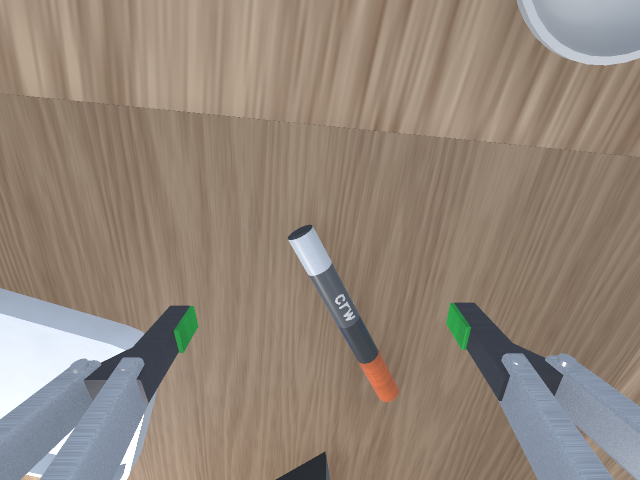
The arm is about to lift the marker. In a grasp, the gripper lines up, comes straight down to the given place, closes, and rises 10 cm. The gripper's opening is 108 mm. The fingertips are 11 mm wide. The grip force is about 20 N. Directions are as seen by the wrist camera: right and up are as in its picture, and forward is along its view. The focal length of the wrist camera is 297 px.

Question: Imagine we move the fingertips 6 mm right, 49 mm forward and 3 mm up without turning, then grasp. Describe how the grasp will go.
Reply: It slips out of the fingers as they lift.
